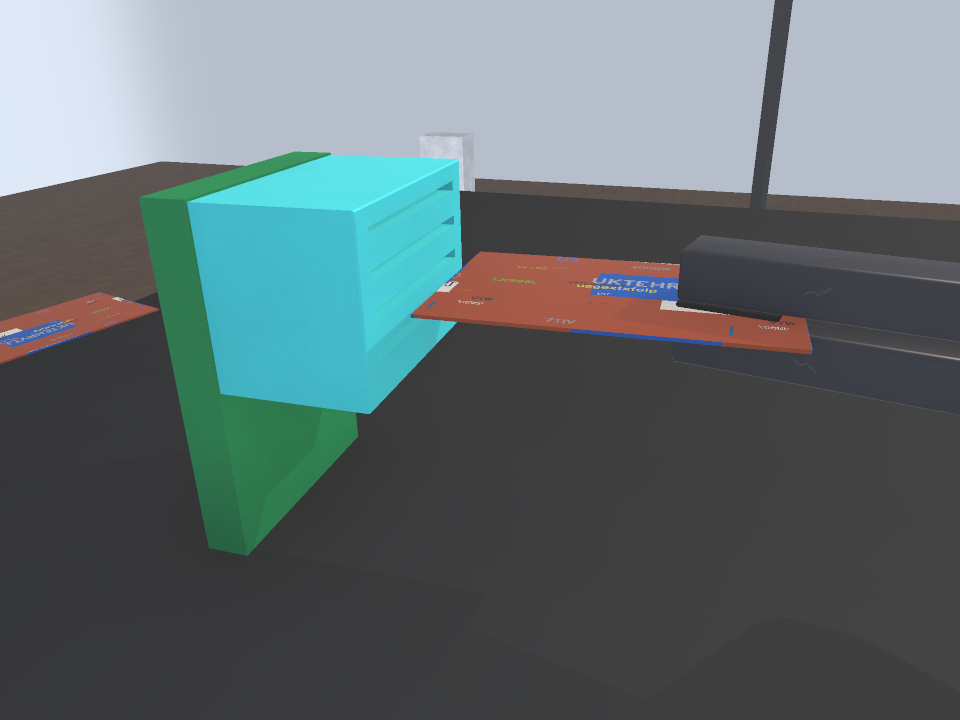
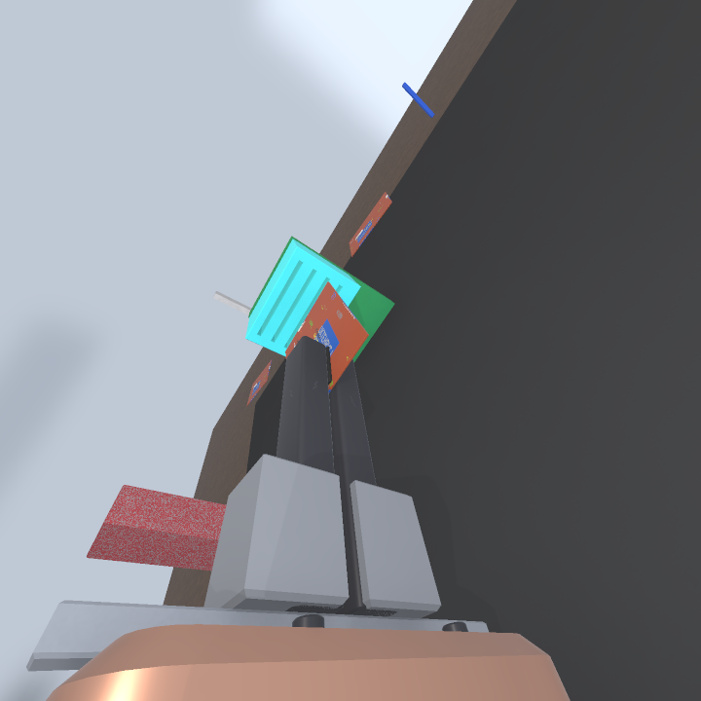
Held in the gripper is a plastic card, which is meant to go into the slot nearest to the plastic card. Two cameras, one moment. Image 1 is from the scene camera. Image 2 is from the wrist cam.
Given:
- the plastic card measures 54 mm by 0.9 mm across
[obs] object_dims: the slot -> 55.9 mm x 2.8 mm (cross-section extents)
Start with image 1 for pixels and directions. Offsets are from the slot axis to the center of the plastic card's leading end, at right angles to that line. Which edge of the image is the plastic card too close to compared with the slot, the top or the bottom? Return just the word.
top
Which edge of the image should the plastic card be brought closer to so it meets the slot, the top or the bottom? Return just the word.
bottom
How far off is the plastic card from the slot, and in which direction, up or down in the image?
0.7 mm up
